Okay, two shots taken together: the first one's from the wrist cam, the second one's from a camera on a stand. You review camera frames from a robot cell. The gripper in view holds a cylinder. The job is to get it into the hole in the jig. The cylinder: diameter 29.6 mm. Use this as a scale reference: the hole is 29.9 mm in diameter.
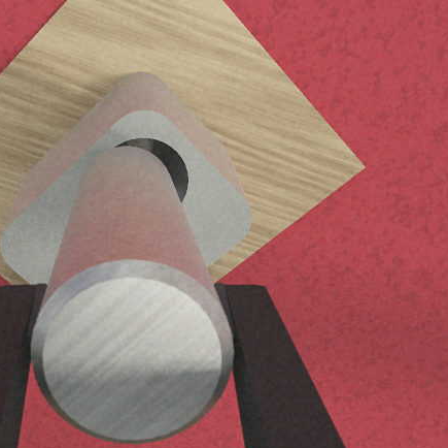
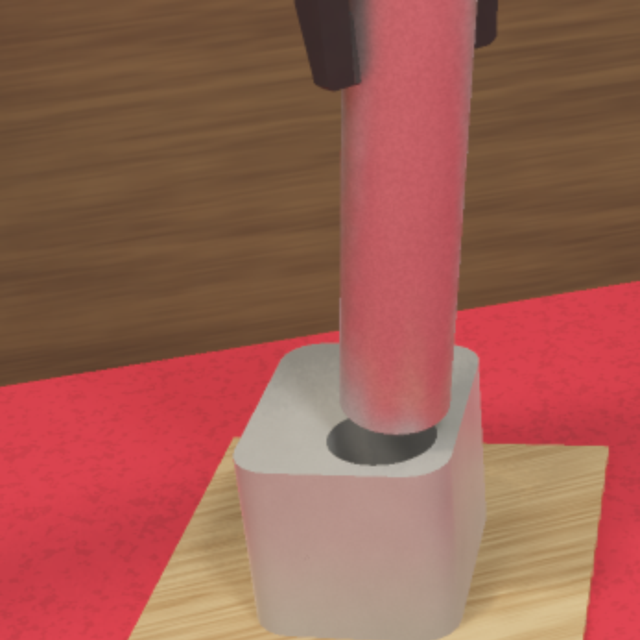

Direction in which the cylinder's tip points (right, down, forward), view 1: [0.06, -0.31, 0.95]

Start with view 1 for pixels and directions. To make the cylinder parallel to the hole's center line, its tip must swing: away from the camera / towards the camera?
Towards

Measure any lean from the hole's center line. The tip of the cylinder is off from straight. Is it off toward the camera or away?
away

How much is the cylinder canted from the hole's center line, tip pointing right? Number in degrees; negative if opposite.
-1
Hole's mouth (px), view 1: (142, 182)
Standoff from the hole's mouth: 7.4 mm
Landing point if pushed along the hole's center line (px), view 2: (396, 429)
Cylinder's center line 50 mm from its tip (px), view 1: (127, 233)
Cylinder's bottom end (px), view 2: (394, 405)
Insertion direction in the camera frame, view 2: [0.08, 0.83, 0.56]
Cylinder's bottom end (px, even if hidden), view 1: (125, 192)

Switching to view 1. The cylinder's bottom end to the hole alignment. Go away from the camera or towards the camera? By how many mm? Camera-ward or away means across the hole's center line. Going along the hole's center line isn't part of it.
Towards, 0.2 mm
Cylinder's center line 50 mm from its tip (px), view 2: (400, 242)

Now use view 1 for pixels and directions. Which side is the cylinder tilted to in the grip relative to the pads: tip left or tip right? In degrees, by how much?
Left, 1°
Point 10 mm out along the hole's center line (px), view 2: (378, 404)
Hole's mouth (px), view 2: (381, 437)
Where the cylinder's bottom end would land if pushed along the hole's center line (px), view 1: (126, 183)

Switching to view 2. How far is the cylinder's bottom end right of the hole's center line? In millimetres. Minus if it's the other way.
4.2

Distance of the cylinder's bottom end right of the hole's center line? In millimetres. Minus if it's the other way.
4.2
